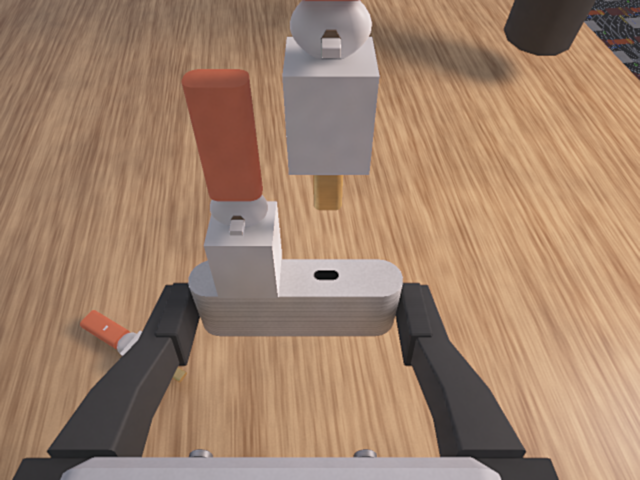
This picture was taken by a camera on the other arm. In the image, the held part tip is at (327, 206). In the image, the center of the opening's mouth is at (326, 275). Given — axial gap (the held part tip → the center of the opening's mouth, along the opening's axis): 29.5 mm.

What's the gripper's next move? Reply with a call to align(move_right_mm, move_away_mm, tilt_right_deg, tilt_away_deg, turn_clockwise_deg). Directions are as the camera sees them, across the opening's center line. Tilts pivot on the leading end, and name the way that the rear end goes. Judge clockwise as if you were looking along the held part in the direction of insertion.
align(0.0, 0.0, 0, 0, 0)

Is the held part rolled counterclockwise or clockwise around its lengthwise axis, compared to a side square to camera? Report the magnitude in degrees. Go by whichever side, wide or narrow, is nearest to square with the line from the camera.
1 degree counterclockwise
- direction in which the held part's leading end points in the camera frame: [0.00, 0.68, 0.73]
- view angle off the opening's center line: 38 degrees
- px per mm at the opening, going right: 3.2
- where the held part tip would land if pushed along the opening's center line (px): (326, 275)
